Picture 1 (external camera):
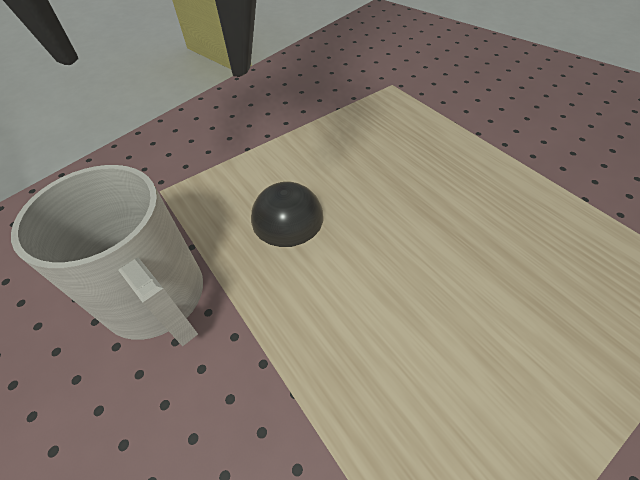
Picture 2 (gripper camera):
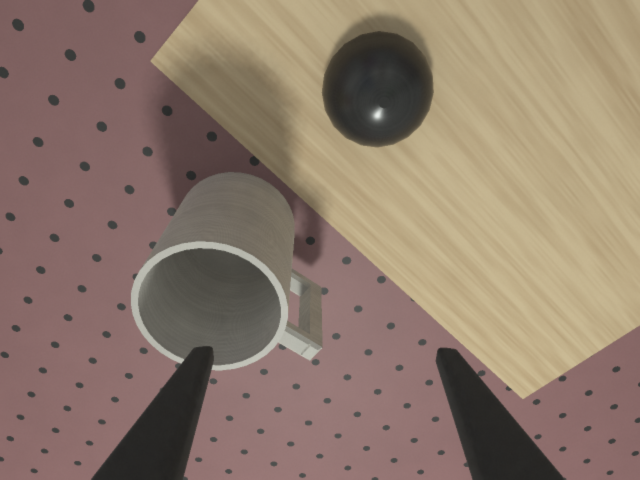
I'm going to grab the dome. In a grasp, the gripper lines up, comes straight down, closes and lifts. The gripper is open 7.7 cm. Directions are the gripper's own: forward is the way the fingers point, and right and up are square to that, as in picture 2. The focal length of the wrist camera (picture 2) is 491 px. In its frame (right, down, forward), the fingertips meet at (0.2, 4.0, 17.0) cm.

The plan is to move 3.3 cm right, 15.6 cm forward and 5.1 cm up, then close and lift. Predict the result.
It's held firmly, and lifts cleanly.
